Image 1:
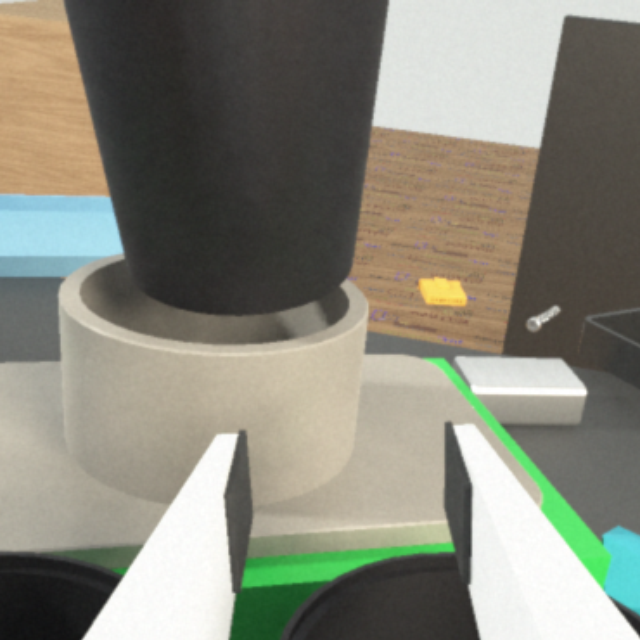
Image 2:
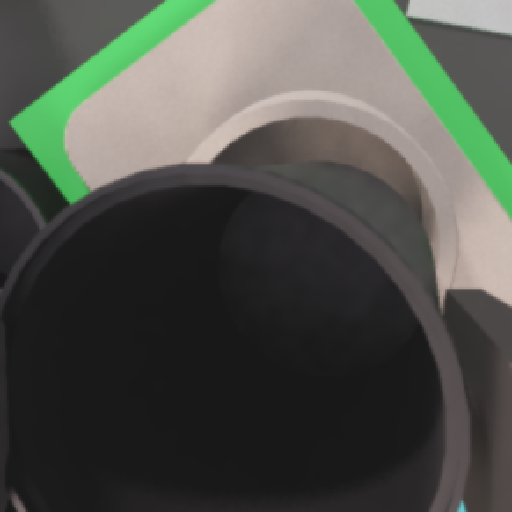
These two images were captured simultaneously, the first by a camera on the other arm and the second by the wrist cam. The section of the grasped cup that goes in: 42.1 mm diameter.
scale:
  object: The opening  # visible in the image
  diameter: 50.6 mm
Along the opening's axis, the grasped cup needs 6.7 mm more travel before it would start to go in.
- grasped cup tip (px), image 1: [241, 258]
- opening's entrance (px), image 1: [217, 292]
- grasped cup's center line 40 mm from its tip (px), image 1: [230, 36]
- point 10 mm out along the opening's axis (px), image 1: [218, 240]
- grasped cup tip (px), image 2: [321, 271]
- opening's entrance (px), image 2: [308, 245]
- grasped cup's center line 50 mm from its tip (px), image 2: [252, 359]
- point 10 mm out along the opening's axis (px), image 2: [307, 257]
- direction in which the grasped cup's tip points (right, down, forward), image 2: [0.27, -0.12, 0.96]
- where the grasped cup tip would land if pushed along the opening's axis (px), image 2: [321, 263]
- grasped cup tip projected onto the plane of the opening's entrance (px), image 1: [239, 292]
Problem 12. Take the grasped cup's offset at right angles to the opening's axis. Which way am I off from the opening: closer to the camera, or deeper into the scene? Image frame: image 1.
Deeper into the scene.
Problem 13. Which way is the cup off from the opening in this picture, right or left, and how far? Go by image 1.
Right, 4.3 mm
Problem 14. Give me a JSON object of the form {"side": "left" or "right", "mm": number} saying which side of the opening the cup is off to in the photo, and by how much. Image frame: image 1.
{"side": "right", "mm": 4.3}
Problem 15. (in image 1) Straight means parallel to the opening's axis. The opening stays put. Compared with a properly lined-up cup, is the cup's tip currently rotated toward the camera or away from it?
The tip is rotated 10° away from the camera.
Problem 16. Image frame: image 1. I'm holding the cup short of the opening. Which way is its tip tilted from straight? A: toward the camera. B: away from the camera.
B
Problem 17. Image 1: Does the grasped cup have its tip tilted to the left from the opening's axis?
no
